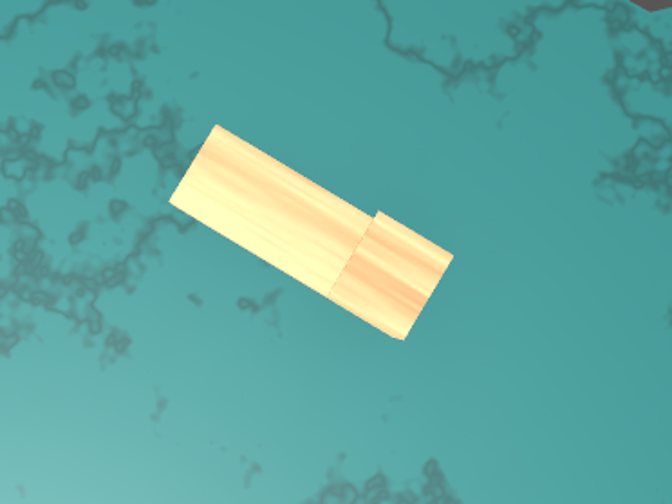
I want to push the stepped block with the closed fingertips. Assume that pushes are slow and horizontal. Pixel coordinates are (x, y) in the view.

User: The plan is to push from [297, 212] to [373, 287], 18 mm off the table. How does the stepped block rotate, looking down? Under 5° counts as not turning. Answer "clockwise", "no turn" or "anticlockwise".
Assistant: no turn
